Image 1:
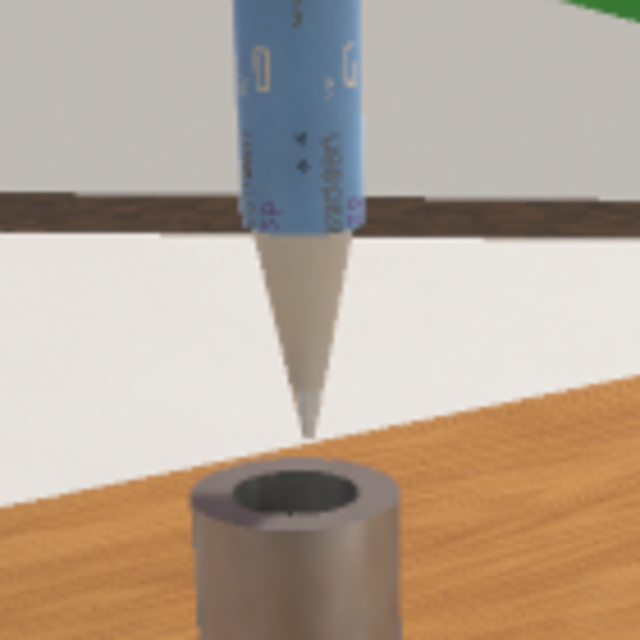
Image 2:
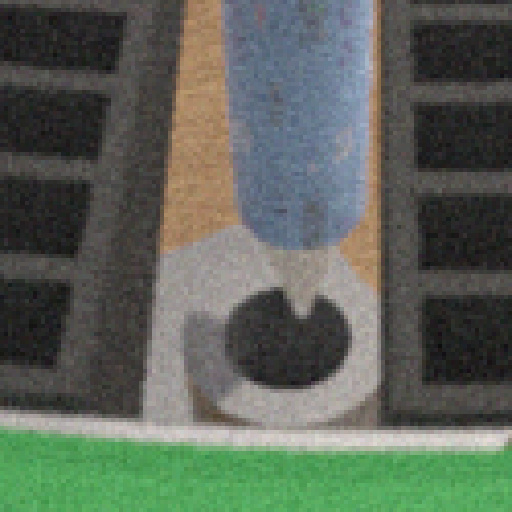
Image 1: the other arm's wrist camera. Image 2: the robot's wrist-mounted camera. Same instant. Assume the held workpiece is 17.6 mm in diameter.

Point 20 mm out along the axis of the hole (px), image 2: (284, 273)
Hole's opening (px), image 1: (295, 492)
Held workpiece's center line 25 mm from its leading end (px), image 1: (304, 270)
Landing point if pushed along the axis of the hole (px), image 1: (310, 490)
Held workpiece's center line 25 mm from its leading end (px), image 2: (300, 225)
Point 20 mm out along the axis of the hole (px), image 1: (291, 363)
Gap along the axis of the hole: 8.3 mm
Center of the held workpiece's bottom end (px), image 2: (302, 312)
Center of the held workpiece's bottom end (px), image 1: (308, 438)
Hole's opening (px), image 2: (286, 338)
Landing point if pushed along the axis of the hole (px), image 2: (302, 338)

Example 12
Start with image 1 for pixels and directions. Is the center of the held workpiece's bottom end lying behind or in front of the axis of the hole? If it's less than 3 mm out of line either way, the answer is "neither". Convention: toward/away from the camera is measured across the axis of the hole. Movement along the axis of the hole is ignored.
neither
